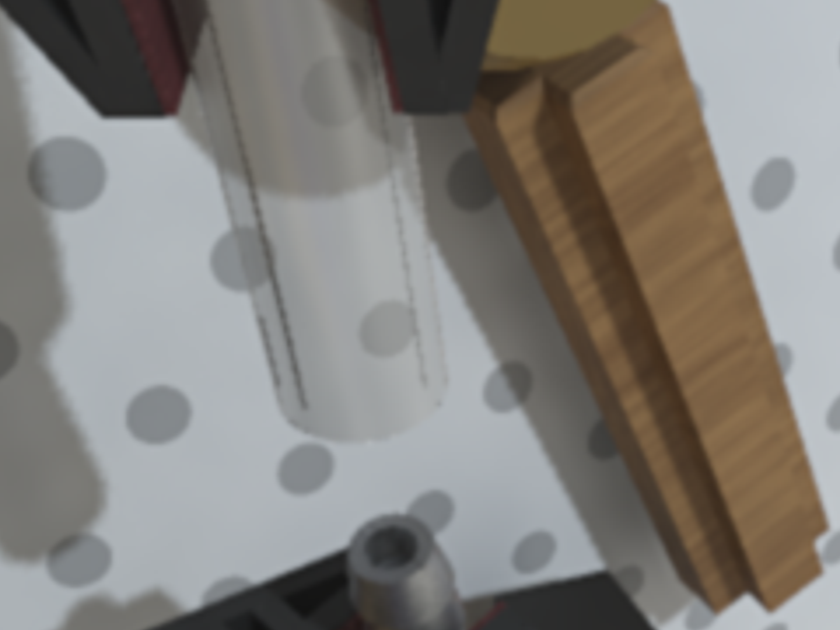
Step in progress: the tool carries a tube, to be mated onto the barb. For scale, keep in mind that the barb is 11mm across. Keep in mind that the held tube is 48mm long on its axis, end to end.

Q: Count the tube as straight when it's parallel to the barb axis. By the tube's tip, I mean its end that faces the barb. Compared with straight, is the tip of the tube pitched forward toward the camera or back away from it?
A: The tip is pitched forward toward the camera.

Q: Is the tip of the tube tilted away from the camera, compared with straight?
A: No

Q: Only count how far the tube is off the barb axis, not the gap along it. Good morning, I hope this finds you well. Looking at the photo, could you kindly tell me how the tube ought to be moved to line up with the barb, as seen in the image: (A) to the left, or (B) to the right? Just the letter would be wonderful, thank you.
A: A

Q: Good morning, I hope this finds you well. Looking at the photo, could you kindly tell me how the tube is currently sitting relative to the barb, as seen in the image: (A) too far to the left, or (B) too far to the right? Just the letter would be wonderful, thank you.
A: B

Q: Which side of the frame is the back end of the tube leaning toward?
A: Right

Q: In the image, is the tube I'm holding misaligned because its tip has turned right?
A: No

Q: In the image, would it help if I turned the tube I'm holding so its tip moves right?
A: Yes

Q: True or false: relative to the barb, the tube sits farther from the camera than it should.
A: True

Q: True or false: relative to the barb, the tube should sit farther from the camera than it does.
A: False
